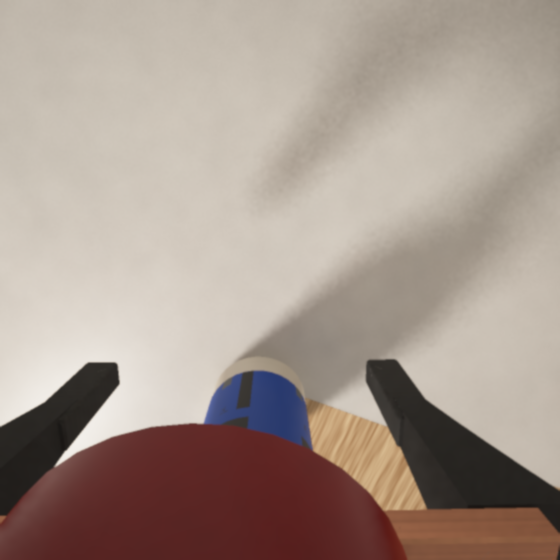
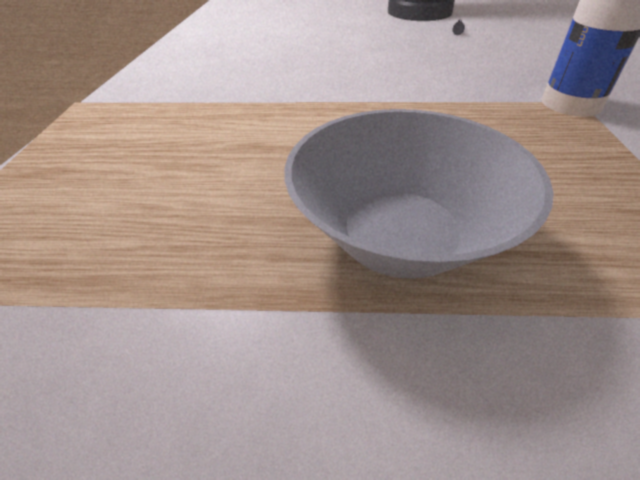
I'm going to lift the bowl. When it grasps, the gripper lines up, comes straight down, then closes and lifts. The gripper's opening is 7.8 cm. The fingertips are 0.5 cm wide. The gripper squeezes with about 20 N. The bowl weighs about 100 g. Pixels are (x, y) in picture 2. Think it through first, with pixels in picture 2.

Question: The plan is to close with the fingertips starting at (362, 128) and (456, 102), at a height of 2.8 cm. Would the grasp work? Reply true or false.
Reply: Way in: clear.
Between the pads: nothing. They close 0.5 cm to the side of it.
Answer: false
